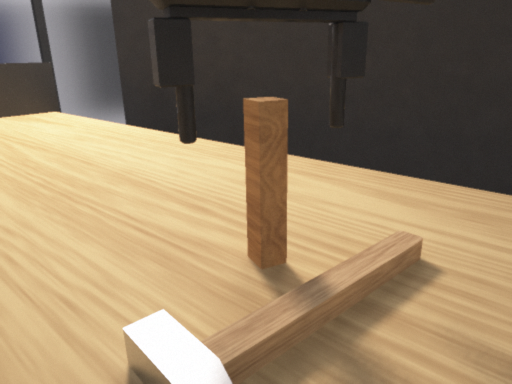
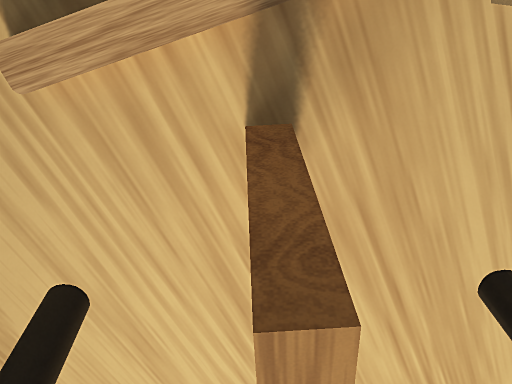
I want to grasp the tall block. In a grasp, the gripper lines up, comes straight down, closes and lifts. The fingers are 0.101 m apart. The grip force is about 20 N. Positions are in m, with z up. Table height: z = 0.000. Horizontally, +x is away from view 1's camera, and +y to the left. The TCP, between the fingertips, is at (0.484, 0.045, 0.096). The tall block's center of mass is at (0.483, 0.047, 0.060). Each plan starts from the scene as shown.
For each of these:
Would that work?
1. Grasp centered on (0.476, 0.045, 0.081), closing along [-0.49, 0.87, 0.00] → Yes.
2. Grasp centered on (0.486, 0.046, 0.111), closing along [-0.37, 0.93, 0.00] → Yes.
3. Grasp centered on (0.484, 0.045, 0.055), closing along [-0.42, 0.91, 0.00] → Yes.
